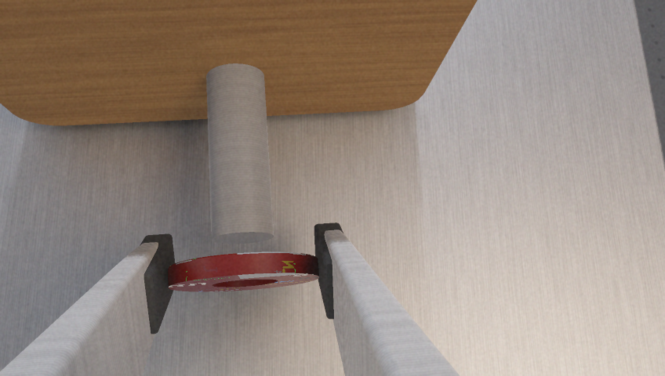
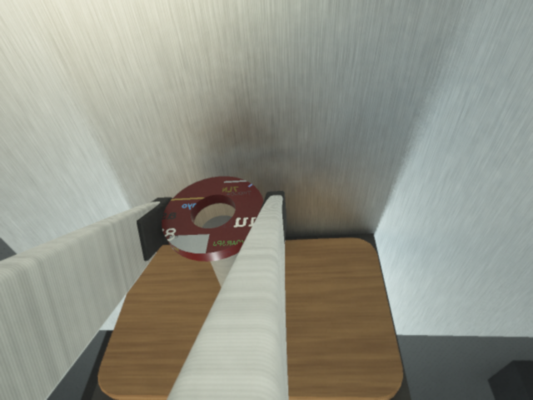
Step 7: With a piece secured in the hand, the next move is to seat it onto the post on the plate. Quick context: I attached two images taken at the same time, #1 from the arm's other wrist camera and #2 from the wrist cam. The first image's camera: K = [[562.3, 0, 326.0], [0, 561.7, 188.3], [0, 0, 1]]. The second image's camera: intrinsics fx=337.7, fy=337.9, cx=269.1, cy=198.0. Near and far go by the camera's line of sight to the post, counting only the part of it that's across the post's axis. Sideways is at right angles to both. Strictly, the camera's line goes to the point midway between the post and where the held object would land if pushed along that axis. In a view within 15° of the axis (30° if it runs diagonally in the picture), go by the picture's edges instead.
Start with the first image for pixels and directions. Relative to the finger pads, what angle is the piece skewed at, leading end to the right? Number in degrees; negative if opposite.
0
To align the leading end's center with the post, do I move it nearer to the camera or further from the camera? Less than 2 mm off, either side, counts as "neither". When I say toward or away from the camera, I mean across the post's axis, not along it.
neither
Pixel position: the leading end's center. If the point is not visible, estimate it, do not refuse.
(244, 264)
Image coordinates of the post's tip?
(242, 238)
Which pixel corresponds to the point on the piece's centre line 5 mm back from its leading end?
(245, 283)
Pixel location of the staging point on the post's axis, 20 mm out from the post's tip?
(246, 315)
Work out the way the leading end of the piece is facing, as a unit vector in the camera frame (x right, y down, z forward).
[-0.08, -0.96, 0.26]
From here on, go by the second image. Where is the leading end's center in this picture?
(215, 219)
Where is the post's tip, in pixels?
(220, 230)
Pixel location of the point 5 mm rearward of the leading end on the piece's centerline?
(213, 210)
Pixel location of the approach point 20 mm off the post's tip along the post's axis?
(208, 195)
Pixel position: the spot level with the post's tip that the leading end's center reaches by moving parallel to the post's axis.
(219, 230)
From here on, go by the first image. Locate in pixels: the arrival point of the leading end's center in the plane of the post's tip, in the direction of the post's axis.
(243, 238)
